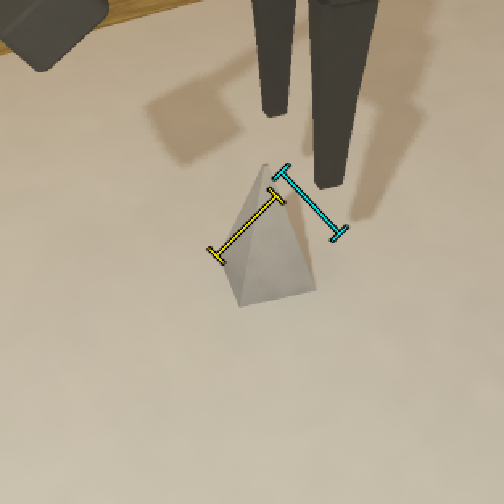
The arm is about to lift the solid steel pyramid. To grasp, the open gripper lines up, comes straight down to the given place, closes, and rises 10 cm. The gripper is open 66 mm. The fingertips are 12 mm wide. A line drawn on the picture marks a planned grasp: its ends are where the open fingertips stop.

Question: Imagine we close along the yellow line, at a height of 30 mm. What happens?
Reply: It slips out as the fingers close.
